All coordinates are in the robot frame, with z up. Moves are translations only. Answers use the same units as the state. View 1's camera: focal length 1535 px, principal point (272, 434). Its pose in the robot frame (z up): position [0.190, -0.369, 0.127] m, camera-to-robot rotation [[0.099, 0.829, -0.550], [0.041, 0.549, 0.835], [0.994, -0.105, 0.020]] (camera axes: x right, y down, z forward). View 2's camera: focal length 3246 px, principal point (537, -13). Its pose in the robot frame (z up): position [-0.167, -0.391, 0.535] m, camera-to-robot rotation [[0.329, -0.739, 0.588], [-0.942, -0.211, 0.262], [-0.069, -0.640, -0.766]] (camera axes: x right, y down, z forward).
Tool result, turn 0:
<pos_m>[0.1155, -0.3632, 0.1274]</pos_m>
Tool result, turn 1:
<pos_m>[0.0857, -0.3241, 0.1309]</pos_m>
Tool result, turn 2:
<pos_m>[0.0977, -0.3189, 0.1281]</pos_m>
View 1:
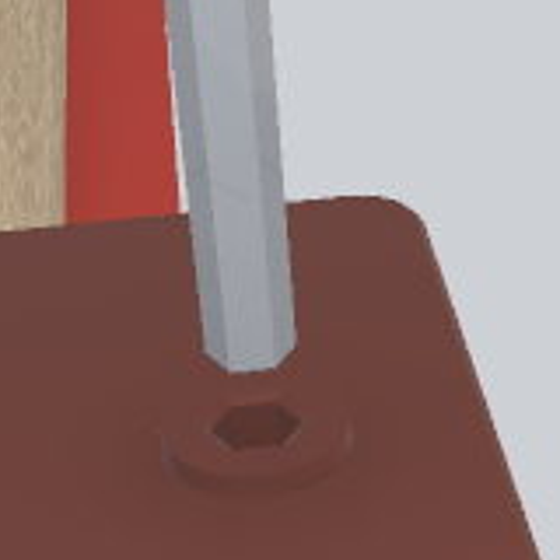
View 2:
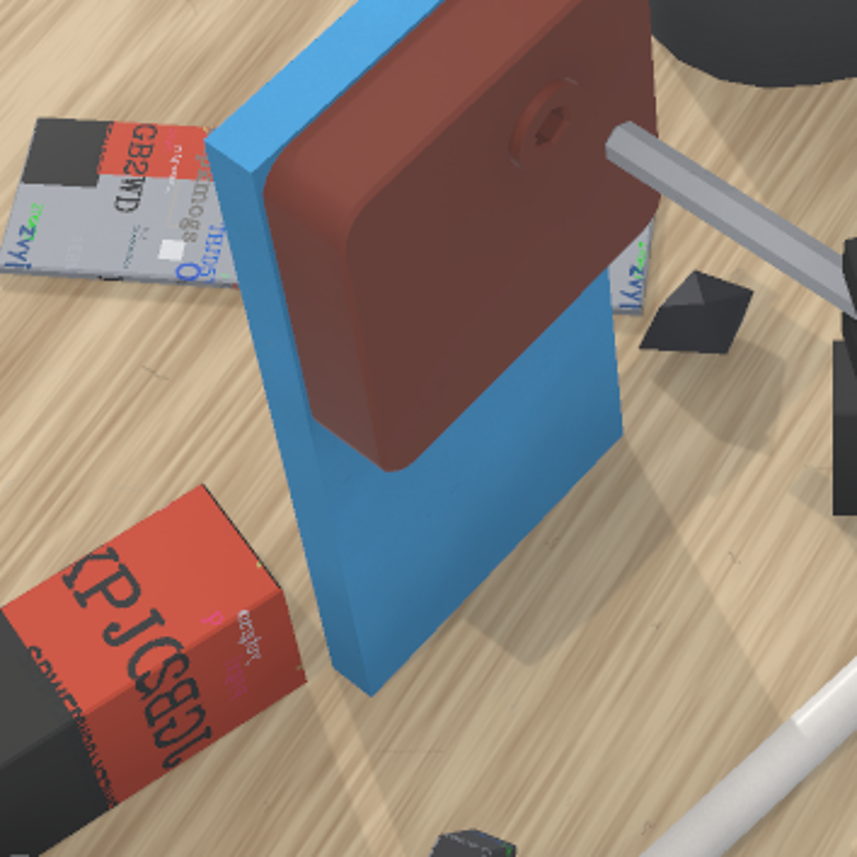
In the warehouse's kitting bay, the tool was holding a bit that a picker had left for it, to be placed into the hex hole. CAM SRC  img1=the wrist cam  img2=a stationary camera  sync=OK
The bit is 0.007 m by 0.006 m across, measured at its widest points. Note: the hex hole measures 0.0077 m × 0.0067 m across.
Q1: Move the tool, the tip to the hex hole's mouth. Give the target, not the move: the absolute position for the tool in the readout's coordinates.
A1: [0.0969, -0.3086, 0.1280]
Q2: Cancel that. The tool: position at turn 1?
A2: [0.0857, -0.3241, 0.1309]
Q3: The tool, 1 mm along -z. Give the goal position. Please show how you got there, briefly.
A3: Now at [0.0977, -0.3189, 0.1281]
Move by [0.0000, 0.0000, -0.0010]
x: 0.0977 + 0.0000 = 0.0977
y: -0.3189 + 0.0000 = -0.3189
z: 0.1281 - 0.0010 = 0.1271
Answer: [0.0977, -0.3189, 0.1271]
